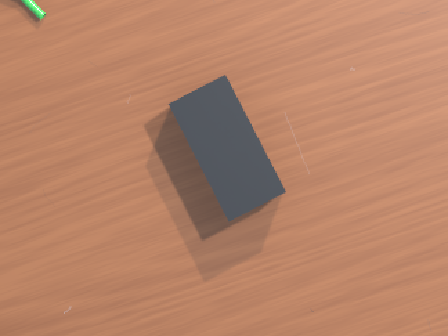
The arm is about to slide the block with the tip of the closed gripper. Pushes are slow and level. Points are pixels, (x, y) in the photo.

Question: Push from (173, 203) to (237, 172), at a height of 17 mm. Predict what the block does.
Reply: It slides, and turns counterclockwise by about 25° (seen from above).
